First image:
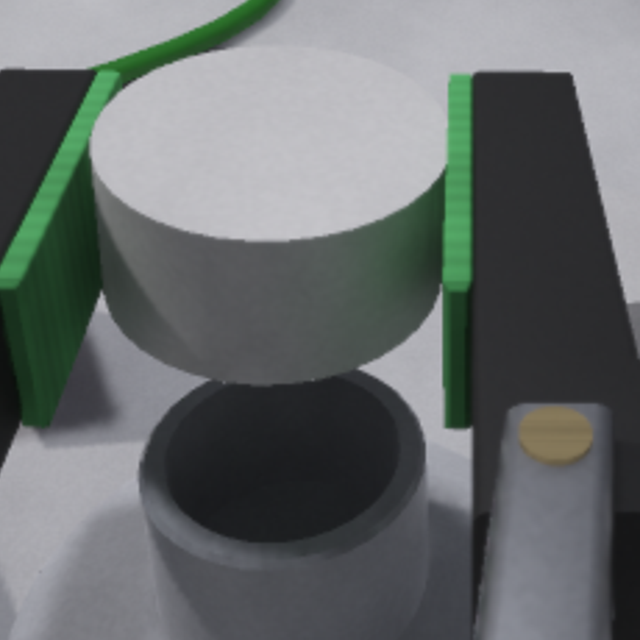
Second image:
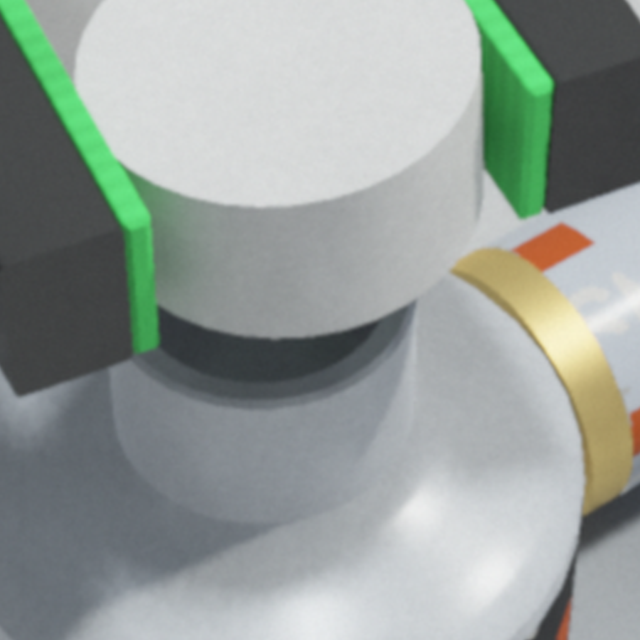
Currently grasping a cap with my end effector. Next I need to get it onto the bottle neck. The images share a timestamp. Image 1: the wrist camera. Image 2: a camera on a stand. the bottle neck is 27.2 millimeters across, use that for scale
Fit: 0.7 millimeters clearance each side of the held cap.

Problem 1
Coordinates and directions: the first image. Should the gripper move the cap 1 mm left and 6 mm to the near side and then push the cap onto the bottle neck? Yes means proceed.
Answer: No. Tilt the cap's rear end 3° left, pivoting on its leading end. Then make that move, and push it straight on.
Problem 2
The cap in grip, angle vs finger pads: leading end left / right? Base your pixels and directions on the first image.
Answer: left
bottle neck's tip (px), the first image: [283, 450]
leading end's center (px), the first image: [275, 269]
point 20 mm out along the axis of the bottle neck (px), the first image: [269, 282]
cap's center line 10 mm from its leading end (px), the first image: [274, 180]
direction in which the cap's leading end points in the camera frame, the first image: [-0.06, 0.87, 0.49]
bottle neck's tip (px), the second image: [260, 284]
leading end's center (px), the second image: [291, 193]
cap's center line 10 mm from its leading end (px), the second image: [282, 106]
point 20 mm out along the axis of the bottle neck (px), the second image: [256, 120]
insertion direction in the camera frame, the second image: [-0.03, 0.67, 0.74]
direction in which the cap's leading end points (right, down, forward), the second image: [0.03, 0.66, 0.75]
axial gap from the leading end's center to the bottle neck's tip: 17 mm
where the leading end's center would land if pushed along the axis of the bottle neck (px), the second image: [293, 329]
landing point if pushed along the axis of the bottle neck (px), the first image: [286, 406]
